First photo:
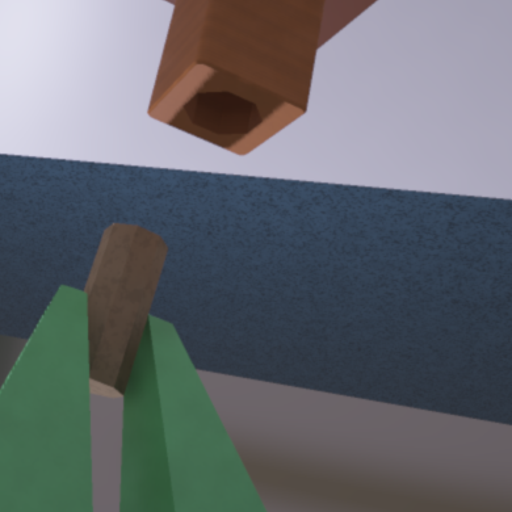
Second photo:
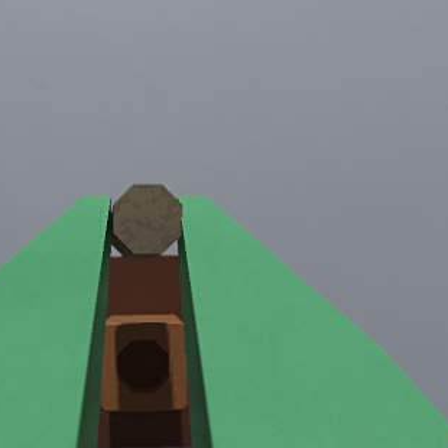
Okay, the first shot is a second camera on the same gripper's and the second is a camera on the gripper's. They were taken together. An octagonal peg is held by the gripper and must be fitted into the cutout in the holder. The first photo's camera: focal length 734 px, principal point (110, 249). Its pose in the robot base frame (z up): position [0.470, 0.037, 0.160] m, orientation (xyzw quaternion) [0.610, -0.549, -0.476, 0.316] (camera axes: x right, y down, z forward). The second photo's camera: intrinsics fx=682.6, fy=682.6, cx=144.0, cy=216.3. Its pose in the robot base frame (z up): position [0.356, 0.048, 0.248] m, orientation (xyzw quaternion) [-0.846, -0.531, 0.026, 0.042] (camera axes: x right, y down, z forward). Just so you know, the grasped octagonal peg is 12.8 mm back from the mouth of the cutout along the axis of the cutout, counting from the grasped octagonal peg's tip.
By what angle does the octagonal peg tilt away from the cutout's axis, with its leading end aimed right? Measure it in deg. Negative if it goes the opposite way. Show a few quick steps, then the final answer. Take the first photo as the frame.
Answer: Leading end at (136, 239)
20 mm back along its center line: (103, 341)
If it were straight, that would be at (110, 343)
The difference has a component of 7.4 px left
At about 5.81 px/mm, that's 7.4 / 5.81 = 1.3 mm
Its tail end leans asin(1.3 / 20) = 4° that way, so its leading end points right
=> 4
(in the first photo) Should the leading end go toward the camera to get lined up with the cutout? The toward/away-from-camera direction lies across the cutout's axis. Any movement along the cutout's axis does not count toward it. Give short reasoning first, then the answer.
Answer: Leading end at (136, 239), cutout at (222, 113)
Gap along the axis ≈ 12.8 mm
Pushed straight in, it lands at (151, 177)
Its miss has a component of 76.8 px away from the camera
Scale that way ≈ 2.9 px/mm
Offset = 76.8 / 2.9 = 26.5 mm
=> Yes
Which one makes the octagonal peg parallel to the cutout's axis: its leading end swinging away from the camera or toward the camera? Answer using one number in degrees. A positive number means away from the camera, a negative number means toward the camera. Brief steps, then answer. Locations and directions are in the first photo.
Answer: Leading end at (136, 239)
20 mm back along its center line: (103, 341)
If it were straight, that would be at (110, 343)
The difference has a component of 0.7 px toward the camera
At about 1.36 px/mm, that's 0.7 / 1.36 = 0.5 mm
Its tail end leans asin(0.5 / 20) = 1° that way, so its leading end points away from the camera
=> -1
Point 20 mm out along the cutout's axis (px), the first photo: (197, 231)
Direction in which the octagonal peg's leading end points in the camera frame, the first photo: [0.30, -0.88, 0.37]
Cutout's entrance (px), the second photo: (143, 366)
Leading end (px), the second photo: (137, 232)
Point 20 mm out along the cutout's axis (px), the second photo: (142, 379)
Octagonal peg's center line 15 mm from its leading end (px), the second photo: (142, 225)
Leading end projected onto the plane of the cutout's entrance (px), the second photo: (138, 236)
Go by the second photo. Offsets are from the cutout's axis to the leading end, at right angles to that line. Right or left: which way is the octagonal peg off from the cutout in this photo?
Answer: It's off to the left.
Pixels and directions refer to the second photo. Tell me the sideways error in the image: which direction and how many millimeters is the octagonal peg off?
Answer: Left, 1.0 mm
